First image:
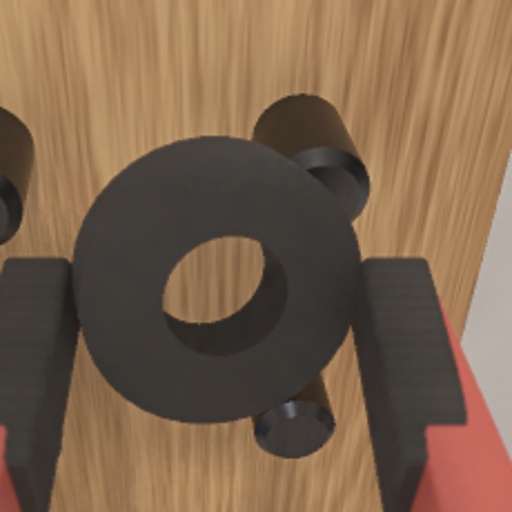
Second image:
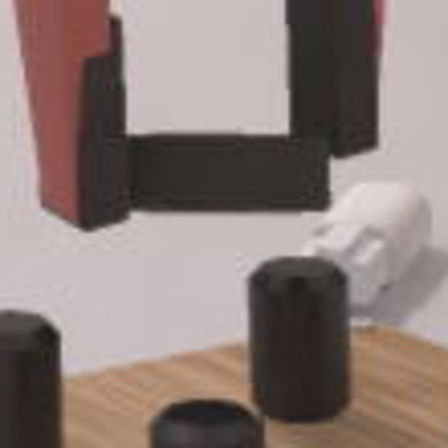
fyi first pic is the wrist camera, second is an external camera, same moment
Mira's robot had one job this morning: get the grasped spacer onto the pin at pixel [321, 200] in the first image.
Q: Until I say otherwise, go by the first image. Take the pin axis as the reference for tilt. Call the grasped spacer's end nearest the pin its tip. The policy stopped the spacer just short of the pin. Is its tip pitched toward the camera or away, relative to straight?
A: Its tip is pitched away from the camera.
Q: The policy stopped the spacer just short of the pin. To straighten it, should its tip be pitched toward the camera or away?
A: Its tip should be pitched toward the camera.
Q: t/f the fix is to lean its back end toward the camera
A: false
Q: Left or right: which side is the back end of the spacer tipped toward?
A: Right
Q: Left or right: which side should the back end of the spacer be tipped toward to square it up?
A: Left
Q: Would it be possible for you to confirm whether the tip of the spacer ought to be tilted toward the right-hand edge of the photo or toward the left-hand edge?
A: It ought to be tilted toward the right-hand edge.
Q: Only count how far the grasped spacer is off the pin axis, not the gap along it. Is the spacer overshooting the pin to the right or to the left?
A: left
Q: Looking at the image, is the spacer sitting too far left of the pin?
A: Yes
